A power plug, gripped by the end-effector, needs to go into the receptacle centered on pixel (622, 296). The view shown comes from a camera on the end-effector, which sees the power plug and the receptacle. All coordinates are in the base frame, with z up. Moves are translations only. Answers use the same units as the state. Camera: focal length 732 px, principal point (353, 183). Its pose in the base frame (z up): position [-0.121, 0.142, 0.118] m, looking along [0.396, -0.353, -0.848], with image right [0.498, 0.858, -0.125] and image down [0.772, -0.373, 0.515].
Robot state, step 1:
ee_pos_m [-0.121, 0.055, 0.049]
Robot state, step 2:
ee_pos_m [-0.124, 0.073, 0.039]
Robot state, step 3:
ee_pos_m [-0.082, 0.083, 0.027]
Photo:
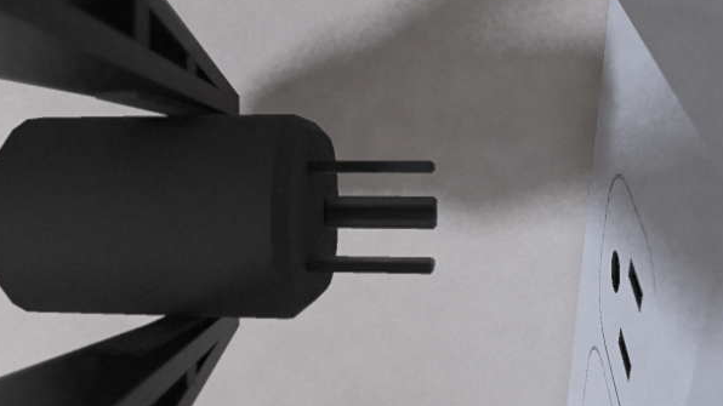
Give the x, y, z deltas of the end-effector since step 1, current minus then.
[0.039, 0.028, -0.022]

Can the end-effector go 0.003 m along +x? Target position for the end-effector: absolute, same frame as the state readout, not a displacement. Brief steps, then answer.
Now at [-0.082, 0.083, 0.027]
Move by [0.003, 0.000, 0.000]
x: -0.082 + 0.003 = -0.079
y: 0.083 + 0.000 = 0.083
z: 0.027 + 0.000 = 0.027
Final answer: [-0.079, 0.083, 0.027]
